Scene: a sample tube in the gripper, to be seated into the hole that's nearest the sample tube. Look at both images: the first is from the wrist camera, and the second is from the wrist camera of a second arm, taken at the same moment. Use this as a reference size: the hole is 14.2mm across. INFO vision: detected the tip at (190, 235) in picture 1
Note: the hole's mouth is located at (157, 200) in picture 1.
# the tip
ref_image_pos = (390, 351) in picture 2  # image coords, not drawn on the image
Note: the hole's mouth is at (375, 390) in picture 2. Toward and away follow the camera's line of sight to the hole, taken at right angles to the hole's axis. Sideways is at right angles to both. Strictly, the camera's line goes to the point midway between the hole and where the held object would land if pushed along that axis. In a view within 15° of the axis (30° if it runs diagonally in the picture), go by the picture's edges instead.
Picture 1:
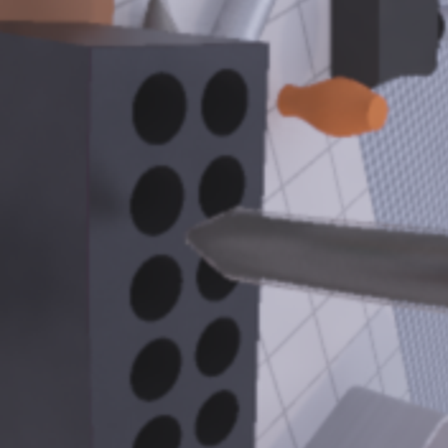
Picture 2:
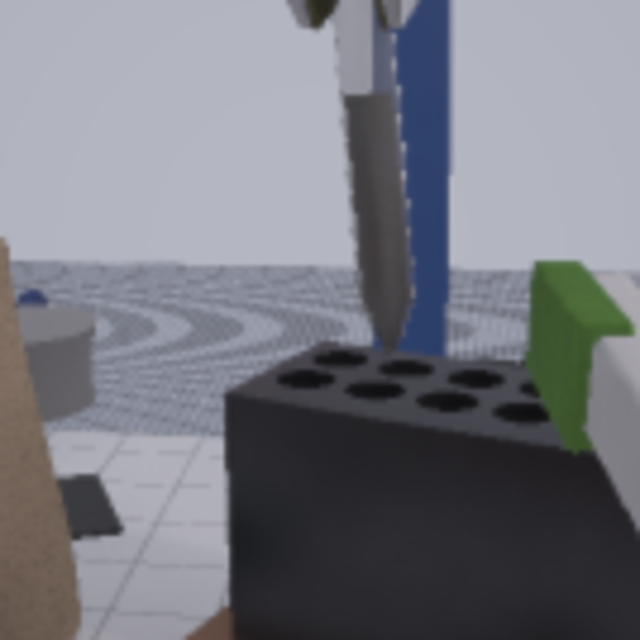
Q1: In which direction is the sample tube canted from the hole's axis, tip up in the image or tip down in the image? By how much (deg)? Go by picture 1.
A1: 6° down

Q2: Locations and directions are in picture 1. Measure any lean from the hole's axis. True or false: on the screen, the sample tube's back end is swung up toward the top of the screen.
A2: True

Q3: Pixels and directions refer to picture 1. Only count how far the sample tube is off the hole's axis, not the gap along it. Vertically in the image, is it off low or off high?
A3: Low

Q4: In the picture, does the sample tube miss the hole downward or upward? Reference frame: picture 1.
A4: It misses downward in the picture.
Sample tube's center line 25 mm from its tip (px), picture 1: (297, 252)
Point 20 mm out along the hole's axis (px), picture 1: (234, 223)
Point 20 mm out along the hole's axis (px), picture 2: (375, 306)
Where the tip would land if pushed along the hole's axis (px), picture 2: (389, 394)
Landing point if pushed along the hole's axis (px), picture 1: (152, 223)
